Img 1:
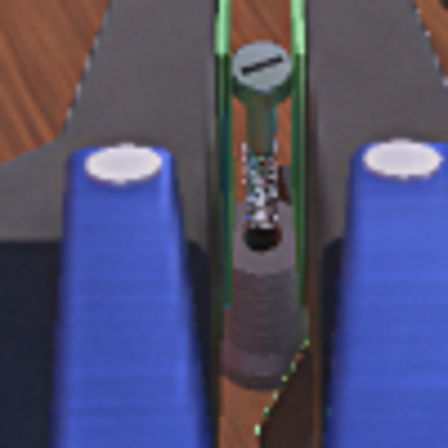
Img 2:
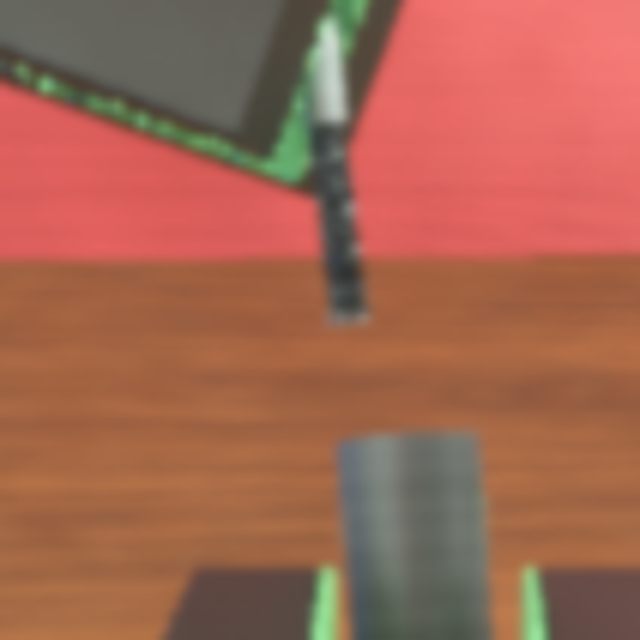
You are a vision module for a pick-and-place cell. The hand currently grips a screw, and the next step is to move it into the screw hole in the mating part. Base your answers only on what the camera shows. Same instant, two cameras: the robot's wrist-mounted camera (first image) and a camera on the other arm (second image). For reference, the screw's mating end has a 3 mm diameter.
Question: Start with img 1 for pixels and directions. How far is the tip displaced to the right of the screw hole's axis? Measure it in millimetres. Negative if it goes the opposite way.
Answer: 0

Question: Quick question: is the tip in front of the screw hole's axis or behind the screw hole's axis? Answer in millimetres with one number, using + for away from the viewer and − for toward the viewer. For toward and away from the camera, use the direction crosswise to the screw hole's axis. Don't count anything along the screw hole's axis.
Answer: -3

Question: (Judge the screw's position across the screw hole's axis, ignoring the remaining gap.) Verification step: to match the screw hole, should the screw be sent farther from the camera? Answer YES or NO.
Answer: YES

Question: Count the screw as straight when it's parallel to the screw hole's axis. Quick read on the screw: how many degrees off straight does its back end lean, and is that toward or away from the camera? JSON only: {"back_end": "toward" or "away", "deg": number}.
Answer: {"back_end": "toward", "deg": 2.8}

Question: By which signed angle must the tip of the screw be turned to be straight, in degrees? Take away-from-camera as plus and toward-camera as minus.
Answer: -2.8°
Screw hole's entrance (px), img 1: (261, 235)
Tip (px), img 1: (260, 217)
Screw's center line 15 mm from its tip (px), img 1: (261, 130)
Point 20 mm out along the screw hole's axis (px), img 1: (259, 117)
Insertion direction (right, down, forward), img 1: [0.02, 0.62, 0.78]
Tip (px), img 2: (350, 322)
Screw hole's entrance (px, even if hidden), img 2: (407, 438)
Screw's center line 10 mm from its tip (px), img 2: (331, 172)
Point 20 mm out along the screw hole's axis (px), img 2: (385, 138)
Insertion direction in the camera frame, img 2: [0.07, 1.00, 0.05]
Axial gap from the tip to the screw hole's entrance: 8 mm
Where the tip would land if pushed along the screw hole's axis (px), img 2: (359, 443)
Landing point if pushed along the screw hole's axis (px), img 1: (261, 262)

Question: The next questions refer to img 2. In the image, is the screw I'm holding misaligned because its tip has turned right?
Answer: Yes

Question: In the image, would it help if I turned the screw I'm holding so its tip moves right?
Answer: No

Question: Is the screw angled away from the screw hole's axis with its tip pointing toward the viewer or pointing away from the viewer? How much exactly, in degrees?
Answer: 0.3° away
